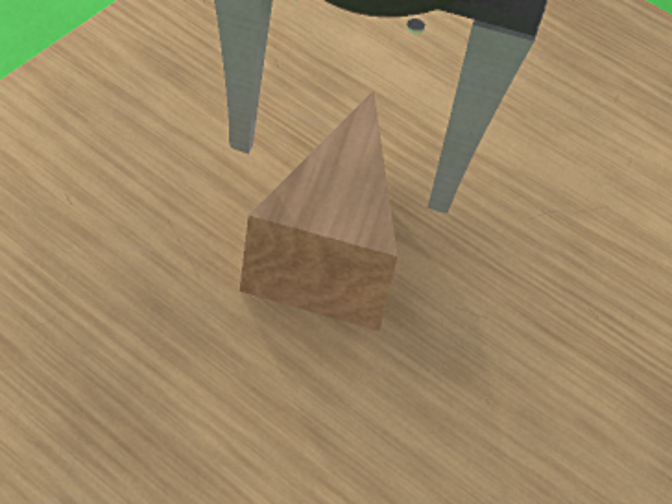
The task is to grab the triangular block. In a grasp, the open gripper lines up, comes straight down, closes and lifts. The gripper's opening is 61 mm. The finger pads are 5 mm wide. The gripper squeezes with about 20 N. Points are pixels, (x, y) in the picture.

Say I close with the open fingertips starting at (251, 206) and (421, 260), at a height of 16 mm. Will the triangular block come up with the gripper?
Yes
